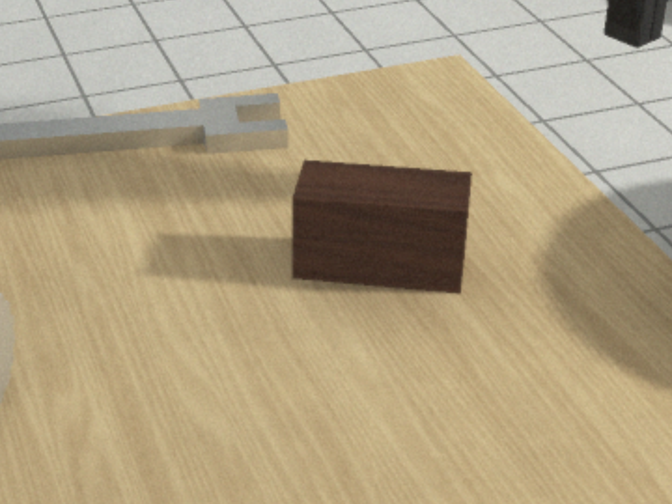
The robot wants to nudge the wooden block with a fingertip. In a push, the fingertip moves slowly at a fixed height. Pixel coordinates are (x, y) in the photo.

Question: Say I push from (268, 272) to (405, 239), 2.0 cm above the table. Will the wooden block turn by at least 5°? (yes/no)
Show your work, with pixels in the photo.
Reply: In the photo, it goes mostly right.
The center of mass is at (381, 226).
The push's line passes below the center of mass.
Pushing right, below the center of mass, turns it counterclockwise.
Answer: yes
